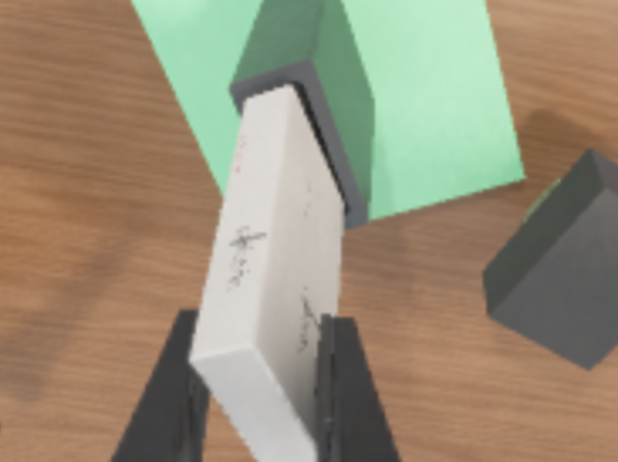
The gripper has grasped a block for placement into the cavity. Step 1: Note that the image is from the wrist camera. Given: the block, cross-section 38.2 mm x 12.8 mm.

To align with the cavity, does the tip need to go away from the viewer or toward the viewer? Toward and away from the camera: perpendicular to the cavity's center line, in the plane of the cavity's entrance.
away

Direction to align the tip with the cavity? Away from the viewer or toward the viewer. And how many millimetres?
2 mm away

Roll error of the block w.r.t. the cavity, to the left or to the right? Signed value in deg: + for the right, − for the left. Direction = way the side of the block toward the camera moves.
-1

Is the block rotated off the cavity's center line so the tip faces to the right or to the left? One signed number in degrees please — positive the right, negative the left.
-2

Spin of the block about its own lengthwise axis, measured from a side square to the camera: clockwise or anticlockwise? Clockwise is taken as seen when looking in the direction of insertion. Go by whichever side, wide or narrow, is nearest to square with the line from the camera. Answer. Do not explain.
anticlockwise

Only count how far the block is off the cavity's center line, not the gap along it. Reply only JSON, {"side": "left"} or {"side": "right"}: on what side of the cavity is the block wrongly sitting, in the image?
{"side": "left"}

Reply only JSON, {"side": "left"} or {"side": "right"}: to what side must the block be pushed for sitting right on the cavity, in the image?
{"side": "right"}

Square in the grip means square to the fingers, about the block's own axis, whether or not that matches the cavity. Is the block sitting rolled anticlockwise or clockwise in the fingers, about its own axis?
anticlockwise

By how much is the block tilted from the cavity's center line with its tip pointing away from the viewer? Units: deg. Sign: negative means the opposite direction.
-7

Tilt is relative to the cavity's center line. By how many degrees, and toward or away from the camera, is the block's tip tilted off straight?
7 degrees, toward the camera.

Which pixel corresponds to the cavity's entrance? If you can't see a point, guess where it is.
(302, 157)

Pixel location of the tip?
(296, 155)

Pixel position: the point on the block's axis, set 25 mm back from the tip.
(289, 214)

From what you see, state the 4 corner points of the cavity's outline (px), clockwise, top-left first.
(247, 96), (301, 78), (351, 214), (302, 228)

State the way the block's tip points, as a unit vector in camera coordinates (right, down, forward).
[0.07, -0.72, 0.69]

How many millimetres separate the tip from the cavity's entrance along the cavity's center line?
4 mm

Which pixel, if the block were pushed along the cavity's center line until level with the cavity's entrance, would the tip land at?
(298, 149)

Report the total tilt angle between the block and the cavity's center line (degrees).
7
